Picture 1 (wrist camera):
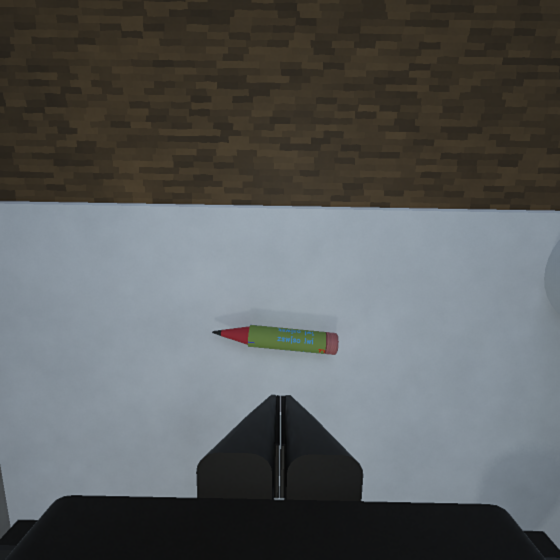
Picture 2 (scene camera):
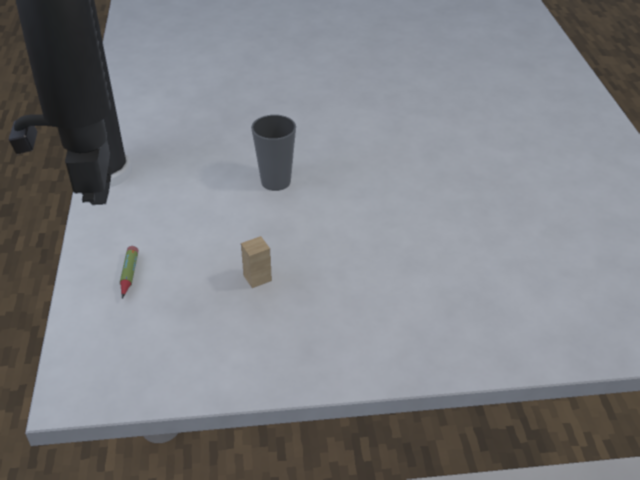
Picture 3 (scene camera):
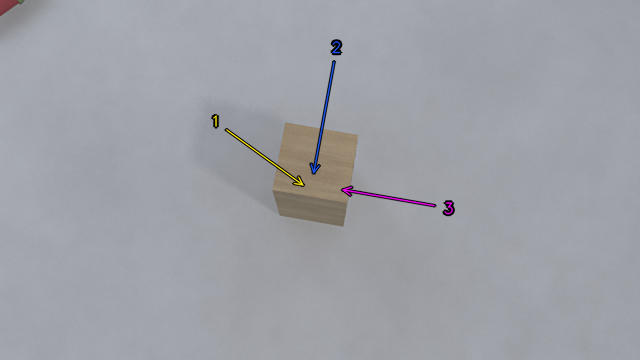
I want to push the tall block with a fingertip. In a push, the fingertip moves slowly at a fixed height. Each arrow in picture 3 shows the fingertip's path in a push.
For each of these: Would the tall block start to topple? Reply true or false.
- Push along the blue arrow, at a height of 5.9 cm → true
